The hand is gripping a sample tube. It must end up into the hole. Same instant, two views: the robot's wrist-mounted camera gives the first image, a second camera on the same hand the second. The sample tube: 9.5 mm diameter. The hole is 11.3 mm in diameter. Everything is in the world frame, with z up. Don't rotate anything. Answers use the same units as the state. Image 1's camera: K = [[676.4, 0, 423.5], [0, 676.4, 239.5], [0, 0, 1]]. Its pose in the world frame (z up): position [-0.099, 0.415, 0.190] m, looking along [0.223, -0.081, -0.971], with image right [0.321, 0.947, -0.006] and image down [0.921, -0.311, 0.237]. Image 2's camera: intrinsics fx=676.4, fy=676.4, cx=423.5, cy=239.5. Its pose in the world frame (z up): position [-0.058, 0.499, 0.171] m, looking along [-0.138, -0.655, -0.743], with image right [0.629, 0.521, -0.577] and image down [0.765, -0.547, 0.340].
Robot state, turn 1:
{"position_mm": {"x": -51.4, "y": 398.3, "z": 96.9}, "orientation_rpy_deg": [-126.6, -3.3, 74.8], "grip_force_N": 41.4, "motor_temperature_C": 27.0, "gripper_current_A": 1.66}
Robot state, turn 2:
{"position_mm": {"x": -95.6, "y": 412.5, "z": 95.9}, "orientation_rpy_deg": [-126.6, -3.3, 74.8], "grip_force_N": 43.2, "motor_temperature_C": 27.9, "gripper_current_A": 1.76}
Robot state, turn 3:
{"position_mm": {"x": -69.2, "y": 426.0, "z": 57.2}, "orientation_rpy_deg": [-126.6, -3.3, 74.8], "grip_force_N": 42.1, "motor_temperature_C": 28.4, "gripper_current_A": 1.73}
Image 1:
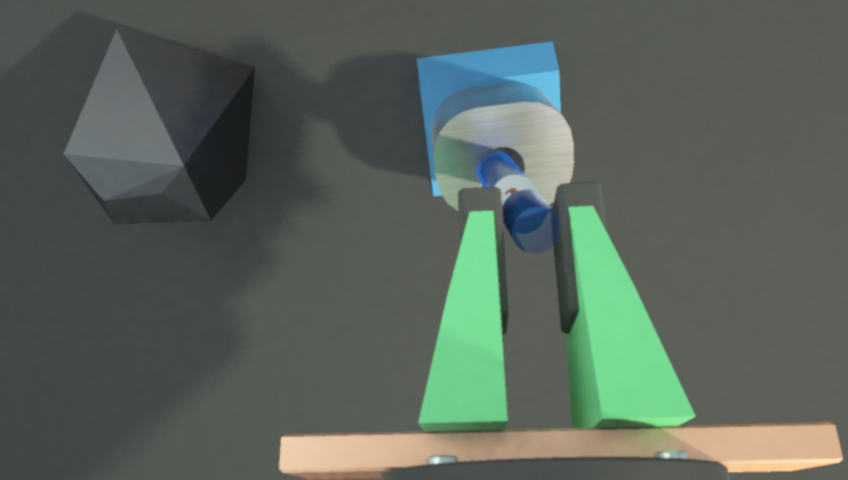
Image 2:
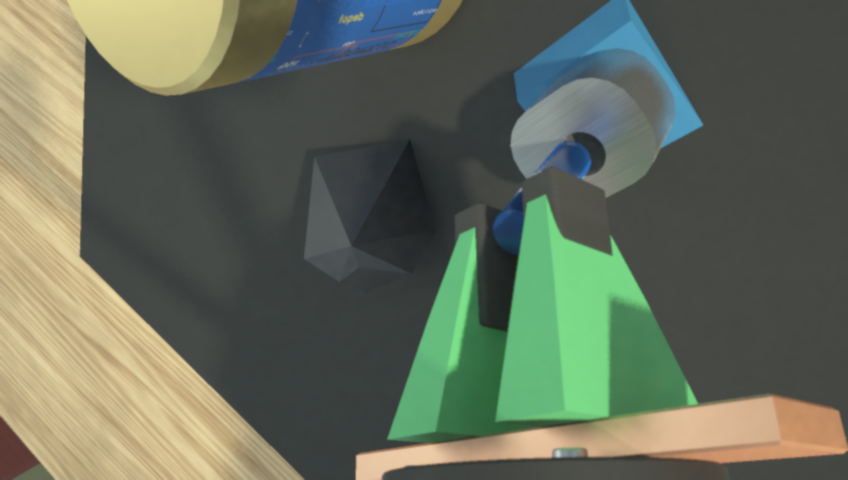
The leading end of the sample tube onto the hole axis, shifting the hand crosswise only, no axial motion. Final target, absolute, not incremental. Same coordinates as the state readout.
{"x": -68.1, "y": 427.7, "z": 57.1}
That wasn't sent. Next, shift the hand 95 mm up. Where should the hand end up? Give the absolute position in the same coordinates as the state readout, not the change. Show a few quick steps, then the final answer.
Now at {"x": -69.2, "y": 426.0, "z": 57.2}
Move by {"x": 0.0, "y": 0.0, "z": 95.0}
x: -69.2 + 0.0 = -69.2
y: 426.0 + 0.0 = 426.0
z: 57.2 + 95.0 = 152.2
Answer: {"x": -69.2, "y": 426.0, "z": 152.2}
